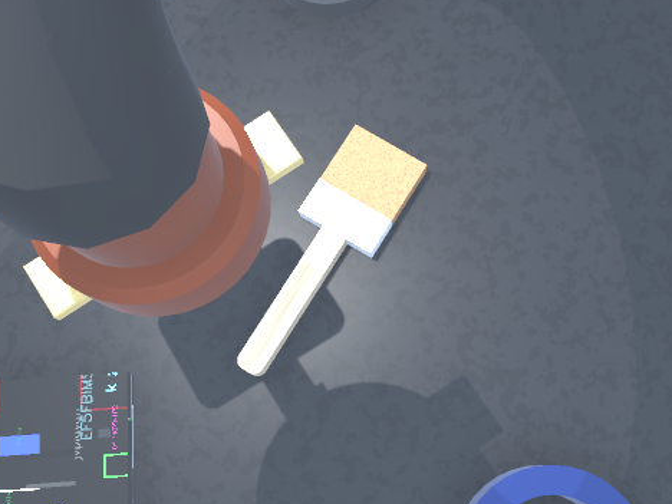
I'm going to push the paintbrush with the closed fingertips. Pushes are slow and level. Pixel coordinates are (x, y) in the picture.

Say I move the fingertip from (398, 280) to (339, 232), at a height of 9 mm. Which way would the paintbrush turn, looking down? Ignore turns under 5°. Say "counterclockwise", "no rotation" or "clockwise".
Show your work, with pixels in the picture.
In the picture, it goes mostly left.
The center of mass is at (337, 230).
The push's line passes through the center of mass.
Pushing left, through the center of mass, slides it with almost no turn.
Answer: no rotation
